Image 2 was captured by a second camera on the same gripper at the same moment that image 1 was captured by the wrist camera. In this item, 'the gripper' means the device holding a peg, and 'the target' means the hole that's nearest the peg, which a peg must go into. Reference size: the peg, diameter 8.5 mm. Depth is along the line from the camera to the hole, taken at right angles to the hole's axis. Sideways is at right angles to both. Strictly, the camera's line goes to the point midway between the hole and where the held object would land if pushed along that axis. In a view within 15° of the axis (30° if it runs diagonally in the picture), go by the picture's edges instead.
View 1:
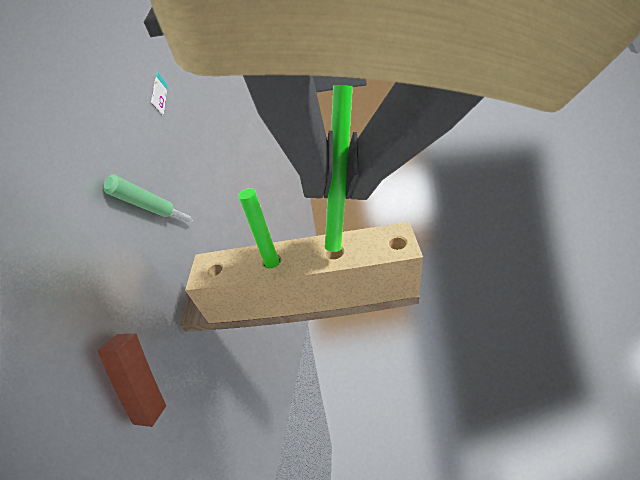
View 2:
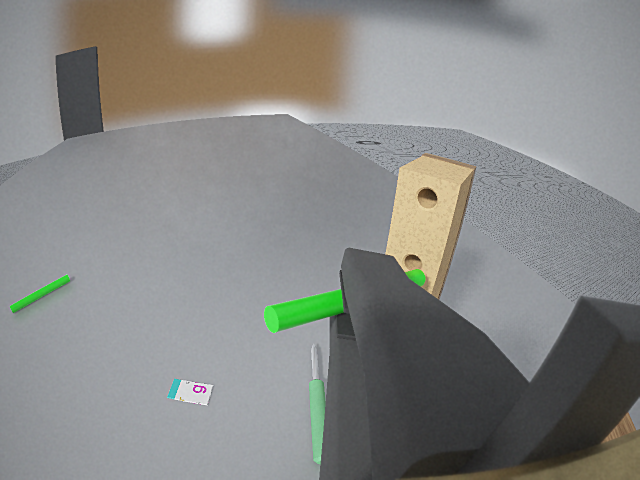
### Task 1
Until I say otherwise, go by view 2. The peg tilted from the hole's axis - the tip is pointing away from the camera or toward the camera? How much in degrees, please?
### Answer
6 degrees away
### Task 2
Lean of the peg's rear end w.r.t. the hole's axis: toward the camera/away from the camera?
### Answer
toward
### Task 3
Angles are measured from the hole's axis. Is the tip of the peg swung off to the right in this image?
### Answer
Yes.
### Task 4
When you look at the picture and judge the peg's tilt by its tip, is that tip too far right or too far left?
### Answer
The tip is too far right.
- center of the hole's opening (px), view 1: (334, 252)
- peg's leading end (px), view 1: (332, 247)
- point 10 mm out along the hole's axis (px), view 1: (331, 238)
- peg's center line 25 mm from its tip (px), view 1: (336, 200)
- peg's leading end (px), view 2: (417, 277)
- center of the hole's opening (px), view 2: (412, 264)
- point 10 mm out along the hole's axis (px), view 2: (405, 273)
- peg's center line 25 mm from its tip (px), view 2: (384, 288)
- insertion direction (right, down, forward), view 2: [0.58, -0.38, 0.72]
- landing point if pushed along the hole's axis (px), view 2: (424, 268)
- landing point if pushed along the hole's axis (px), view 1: (335, 260)
